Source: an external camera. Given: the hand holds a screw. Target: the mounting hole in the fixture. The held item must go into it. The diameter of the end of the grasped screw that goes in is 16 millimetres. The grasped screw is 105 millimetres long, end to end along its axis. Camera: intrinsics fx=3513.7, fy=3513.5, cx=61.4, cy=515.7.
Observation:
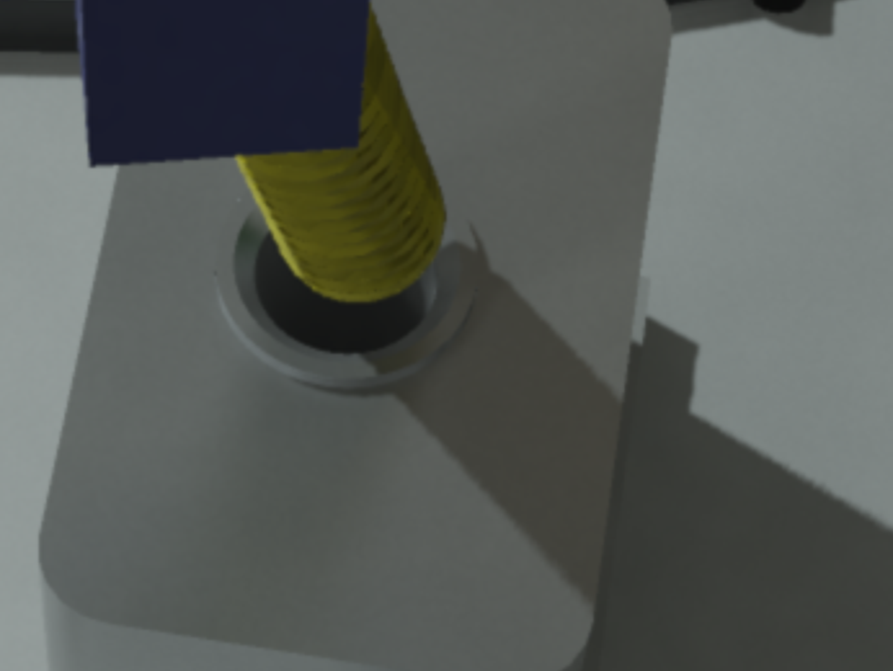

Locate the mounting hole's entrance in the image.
[346, 263]
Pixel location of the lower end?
[364, 227]
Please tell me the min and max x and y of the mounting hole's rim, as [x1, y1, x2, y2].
[254, 185, 439, 343]
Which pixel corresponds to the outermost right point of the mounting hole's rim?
[439, 270]
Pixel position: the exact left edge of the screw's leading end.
[289, 227]
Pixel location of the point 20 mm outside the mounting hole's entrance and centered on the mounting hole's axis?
[355, 149]
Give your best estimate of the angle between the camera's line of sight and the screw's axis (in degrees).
24°
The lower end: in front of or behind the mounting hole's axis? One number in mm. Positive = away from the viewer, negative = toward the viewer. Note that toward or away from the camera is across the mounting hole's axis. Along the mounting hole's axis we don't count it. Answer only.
+0.4
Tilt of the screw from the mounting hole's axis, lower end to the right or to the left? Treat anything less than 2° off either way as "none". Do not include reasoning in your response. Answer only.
right
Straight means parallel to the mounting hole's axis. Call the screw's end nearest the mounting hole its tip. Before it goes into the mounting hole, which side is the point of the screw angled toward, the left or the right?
It's angled toward the right.
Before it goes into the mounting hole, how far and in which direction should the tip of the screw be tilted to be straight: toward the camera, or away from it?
10° toward the camera
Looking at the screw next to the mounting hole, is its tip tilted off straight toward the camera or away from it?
Its tip is tilted off away from the camera.
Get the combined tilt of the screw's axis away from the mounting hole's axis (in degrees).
15°
